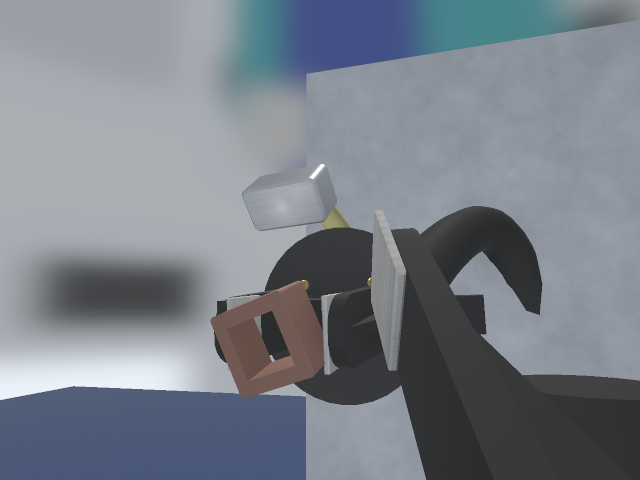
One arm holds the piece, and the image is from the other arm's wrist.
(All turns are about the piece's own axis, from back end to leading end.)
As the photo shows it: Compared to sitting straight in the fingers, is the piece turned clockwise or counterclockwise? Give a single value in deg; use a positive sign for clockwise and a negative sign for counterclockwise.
-18.5
